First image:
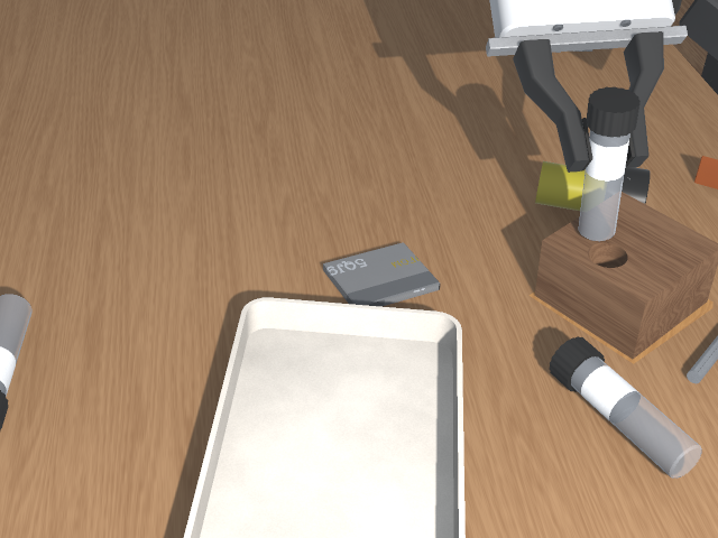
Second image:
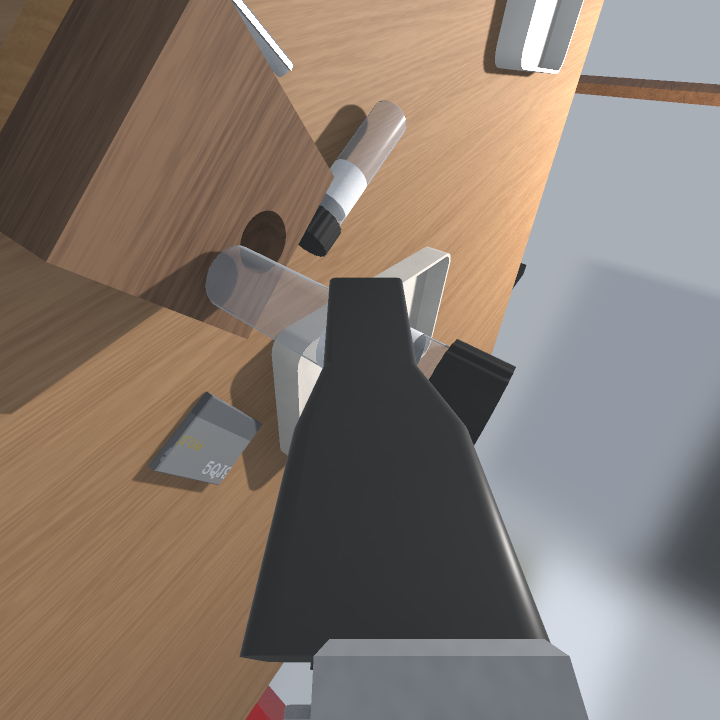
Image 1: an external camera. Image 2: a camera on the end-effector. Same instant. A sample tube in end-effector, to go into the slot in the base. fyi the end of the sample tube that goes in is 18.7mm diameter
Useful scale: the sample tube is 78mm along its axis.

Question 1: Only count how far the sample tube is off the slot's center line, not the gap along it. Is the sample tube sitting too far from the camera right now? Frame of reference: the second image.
No

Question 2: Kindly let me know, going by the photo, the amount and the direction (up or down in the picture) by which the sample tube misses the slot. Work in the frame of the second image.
Down, 13.1 mm

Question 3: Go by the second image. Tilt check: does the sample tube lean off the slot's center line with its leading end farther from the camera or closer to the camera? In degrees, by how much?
2° closer

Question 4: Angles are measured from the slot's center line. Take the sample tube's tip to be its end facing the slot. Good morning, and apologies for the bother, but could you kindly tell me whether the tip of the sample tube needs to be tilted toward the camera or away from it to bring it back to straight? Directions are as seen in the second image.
Away

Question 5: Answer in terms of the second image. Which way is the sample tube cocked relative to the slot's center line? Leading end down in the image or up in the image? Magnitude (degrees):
1° up
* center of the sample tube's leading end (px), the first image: [596, 230]
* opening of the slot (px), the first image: [607, 255]
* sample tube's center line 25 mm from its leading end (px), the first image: [601, 191]
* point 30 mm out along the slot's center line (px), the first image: [616, 207]
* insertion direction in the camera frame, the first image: [0.01, 0.76, 0.65]
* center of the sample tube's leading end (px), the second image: [230, 276]
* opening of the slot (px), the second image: [264, 243]
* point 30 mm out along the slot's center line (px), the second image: [342, 277]
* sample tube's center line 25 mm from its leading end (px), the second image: [297, 312]
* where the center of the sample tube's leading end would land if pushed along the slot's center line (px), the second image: [224, 273]
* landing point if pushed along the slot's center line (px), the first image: [595, 234]

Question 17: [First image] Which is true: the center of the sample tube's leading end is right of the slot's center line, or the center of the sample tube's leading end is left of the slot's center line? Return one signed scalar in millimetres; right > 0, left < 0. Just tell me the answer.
-7.6

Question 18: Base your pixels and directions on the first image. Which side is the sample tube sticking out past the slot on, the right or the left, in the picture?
left

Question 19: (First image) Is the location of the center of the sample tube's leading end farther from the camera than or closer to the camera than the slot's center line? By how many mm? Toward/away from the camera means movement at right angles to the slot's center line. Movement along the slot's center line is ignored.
15.1 mm farther

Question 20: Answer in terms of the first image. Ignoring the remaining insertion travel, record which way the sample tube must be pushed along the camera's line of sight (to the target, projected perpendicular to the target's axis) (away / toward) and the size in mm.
Toward, 15.1 mm
